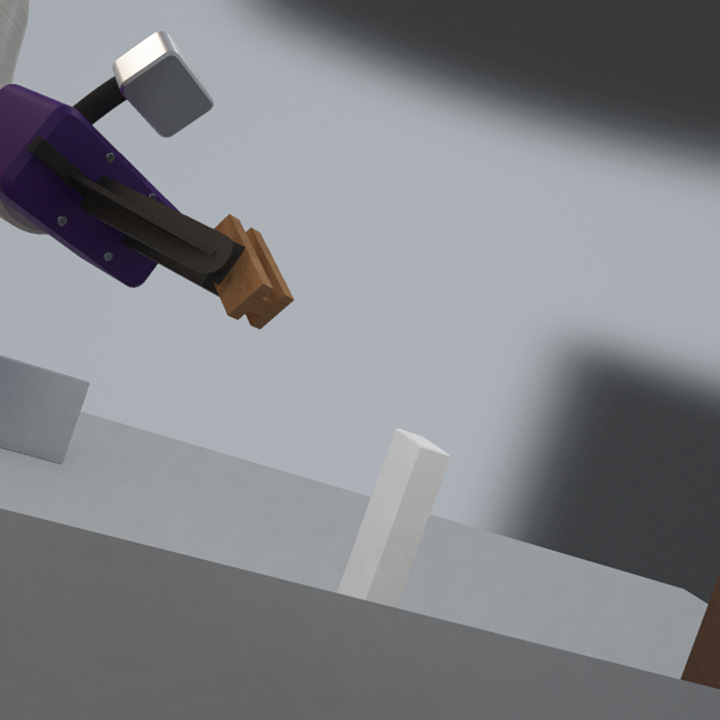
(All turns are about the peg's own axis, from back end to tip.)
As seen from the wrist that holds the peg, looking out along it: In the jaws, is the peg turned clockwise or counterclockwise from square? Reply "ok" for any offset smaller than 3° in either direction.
Clockwise
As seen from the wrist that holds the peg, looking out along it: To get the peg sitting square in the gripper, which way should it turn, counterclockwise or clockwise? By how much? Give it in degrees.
Counterclockwise, 13°
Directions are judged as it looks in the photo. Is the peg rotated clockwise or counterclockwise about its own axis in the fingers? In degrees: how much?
Counterclockwise, 13°
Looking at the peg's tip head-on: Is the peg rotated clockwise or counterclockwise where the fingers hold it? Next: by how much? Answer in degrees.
Counterclockwise, 13°
